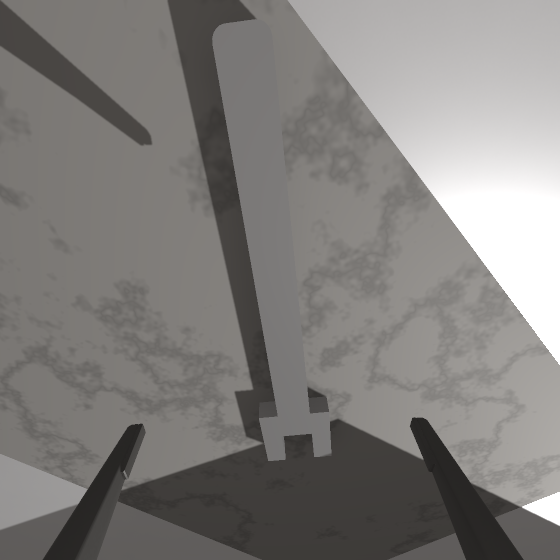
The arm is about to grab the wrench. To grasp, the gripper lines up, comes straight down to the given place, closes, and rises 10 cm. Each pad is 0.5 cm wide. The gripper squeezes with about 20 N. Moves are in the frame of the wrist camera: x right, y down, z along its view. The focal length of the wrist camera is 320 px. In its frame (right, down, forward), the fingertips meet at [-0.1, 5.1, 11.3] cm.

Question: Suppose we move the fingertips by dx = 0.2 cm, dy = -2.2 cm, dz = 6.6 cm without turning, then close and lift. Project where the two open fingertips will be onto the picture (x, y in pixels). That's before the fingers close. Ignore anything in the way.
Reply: [198, 333] and [366, 329]

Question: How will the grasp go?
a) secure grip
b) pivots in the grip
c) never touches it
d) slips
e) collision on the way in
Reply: a

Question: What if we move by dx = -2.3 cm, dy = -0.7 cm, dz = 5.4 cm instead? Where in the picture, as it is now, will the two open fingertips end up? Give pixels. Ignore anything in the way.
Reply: [143, 367] and [324, 363]
